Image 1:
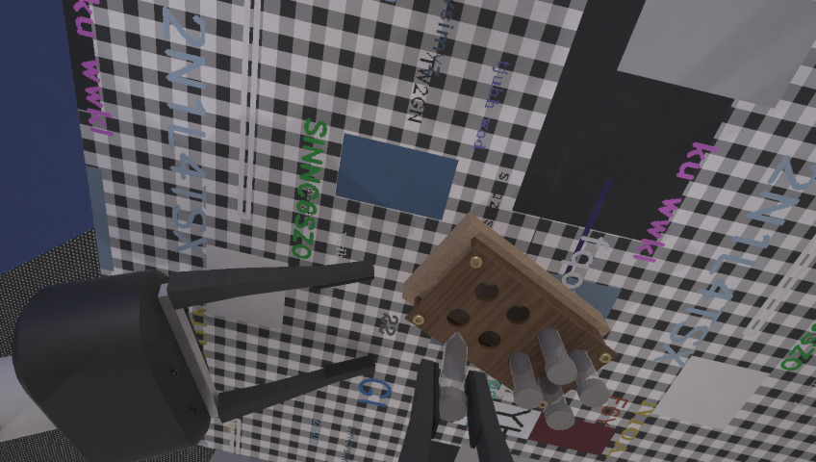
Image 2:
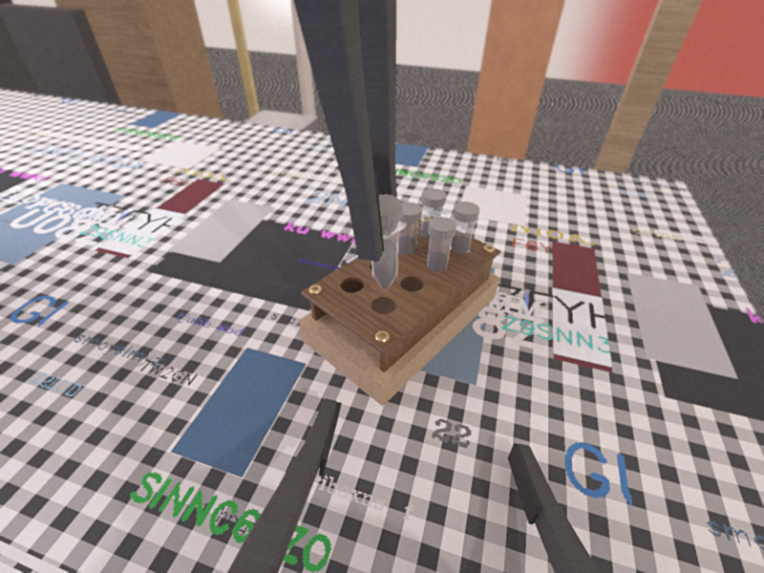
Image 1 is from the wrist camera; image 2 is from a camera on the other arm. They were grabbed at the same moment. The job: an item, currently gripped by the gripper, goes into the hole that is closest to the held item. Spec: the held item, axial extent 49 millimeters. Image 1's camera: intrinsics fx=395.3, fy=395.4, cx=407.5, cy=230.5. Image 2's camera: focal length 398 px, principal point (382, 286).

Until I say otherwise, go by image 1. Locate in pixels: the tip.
(457, 334)
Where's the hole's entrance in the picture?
(458, 318)
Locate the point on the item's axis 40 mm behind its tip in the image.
(451, 392)
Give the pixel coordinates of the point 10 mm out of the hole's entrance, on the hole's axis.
(459, 330)
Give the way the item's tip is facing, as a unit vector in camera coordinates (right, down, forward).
[0.18, -0.40, 0.90]
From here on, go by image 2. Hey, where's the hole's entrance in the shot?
(383, 305)
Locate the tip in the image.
(385, 288)
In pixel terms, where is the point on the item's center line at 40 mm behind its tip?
(384, 222)
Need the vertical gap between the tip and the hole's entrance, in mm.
12 mm
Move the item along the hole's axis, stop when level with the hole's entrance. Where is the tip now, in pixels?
(384, 306)
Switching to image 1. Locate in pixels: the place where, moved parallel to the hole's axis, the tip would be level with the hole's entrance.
(456, 319)
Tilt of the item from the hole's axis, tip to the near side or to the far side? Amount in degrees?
far side, 2 degrees
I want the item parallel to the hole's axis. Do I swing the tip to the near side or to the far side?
near side
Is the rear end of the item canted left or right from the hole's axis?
left
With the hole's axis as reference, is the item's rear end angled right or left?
left
